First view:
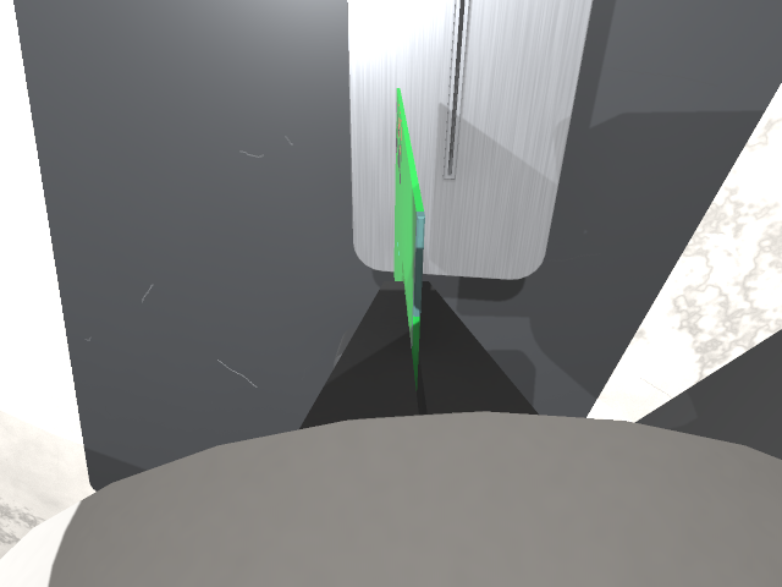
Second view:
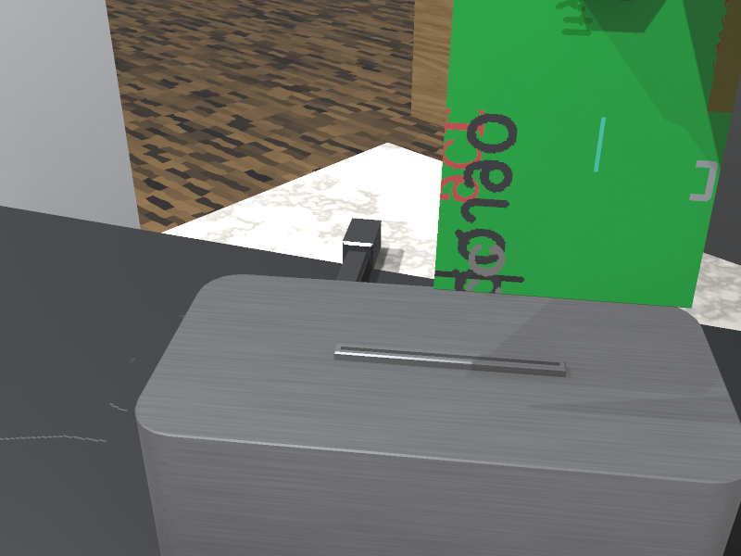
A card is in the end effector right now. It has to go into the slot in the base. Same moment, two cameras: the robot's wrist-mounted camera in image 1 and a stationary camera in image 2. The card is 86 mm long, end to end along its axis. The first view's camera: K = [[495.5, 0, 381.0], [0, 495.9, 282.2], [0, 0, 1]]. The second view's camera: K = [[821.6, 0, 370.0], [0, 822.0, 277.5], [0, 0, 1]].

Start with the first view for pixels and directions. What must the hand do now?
Swing the card's rear end 8° left, pivoting on its leading end. Shift the card 15 mm right and 23 mm up in the image. Then guide it straight in.
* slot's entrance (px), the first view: [456, 90]
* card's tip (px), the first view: [396, 187]
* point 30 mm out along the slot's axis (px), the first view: [455, 108]
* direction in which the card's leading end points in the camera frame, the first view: [0.00, -0.50, 0.86]
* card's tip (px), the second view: [560, 298]
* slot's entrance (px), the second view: [448, 355]
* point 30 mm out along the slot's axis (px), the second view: [456, 250]
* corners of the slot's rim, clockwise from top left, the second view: [344, 346], [555, 362], [556, 365], [344, 349]
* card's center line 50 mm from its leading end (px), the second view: [593, 57]
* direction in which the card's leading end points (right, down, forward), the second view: [-0.03, 0.92, 0.40]
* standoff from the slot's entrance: 28 mm
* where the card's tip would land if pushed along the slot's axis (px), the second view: [545, 401]
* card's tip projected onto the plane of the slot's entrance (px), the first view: [405, 160]
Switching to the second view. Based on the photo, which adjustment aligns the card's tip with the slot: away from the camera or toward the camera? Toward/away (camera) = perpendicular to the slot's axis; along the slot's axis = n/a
away
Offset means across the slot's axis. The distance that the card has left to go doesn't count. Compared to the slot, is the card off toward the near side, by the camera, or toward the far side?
Toward the near side, 13 mm.
